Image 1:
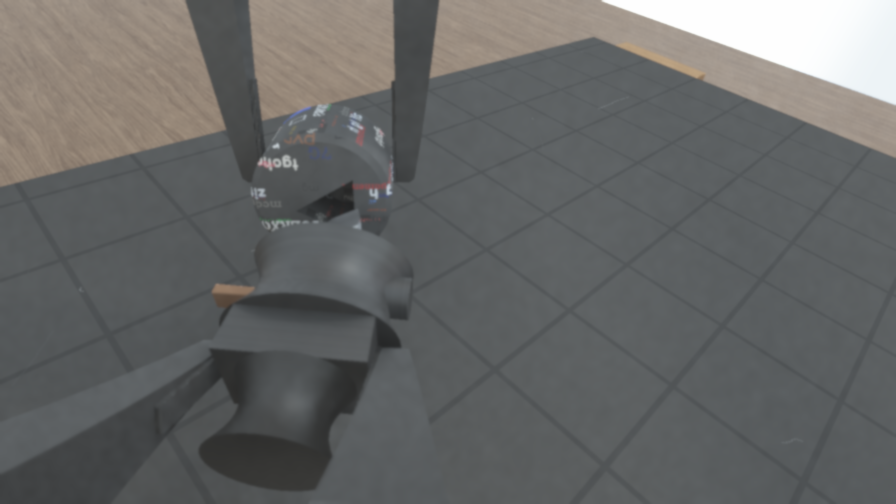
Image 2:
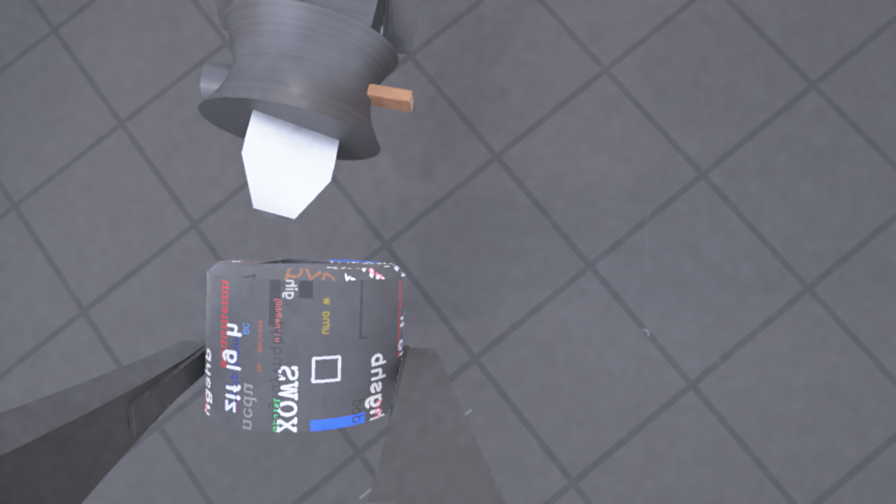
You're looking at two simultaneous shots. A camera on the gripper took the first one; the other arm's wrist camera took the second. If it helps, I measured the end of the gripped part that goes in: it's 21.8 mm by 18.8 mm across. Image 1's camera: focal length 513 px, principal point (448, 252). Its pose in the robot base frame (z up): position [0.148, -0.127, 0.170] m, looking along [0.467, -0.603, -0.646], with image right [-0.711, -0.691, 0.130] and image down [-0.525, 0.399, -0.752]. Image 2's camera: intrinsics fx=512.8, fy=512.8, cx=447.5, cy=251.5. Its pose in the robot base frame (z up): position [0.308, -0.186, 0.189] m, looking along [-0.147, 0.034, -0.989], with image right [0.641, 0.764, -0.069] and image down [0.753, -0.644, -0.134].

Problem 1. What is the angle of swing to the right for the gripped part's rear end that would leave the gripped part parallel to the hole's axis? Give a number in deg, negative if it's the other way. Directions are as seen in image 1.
5

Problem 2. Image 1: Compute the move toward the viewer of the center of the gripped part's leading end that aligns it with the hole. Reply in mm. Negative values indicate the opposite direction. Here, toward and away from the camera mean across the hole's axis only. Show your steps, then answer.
Image 1: leading end at (350, 220), hole at (335, 210)
Image 2: leading end at (271, 214), hole at (298, 262)
Let g be the gap along the axis, d the offset away from image 1's camera, and s the offset to the right in image 1
s ≈ 5.4 mm
In image 1 it looks 1.7 mm out along the axis: 0.47 g + 0.88 d - 0.03 s = 1.7
In image 2 it looks 11.7 mm out along the axis: 1.0 g + 0.05 d + 0.03 s = 11.7
Solving: g = 11.7 mm, d = -4.2 mm
=> -4.2

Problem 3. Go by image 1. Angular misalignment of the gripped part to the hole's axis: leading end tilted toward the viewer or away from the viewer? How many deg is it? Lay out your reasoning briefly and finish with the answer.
Leading end at (350, 220)
50 mm back along its center line: (308, 345)
If it were straight, that would be at (332, 318)
The difference has a component of 35.0 px away from the viewer
At about 3.09 px/mm, that's 35.0 / 3.09 = 11.3 mm
Its rear end leans asin(11.3 / 50) = 13° that way, so its leading end points toward the viewer
=> 13° toward
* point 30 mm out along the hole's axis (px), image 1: (324, 257)
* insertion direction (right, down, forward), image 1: [-0.08, -0.53, 0.85]
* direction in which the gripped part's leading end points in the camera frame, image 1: [0.07, -0.68, 0.73]
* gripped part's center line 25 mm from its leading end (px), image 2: (293, 122)
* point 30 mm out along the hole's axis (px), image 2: (301, 145)
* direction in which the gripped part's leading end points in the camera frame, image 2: [-0.17, 0.97, -0.17]
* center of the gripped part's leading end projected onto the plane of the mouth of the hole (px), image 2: (270, 261)
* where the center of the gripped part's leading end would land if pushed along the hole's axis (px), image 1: (353, 203)

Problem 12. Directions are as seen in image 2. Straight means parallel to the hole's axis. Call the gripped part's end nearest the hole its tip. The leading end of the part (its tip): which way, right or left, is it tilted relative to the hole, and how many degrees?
Left, 11°

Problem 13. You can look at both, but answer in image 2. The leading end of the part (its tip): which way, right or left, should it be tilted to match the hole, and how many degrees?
Right, 11°

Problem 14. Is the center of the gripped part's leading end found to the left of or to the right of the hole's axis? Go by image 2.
left
